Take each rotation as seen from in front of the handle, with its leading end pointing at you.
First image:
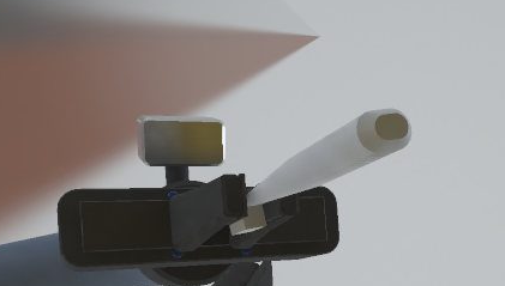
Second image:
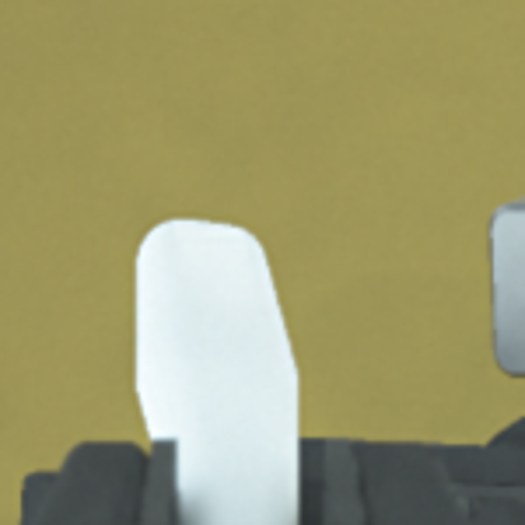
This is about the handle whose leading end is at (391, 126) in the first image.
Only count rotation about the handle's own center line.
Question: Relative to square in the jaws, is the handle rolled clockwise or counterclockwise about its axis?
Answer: Counterclockwise
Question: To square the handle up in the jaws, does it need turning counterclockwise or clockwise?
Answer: Clockwise
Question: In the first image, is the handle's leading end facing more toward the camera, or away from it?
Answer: Toward
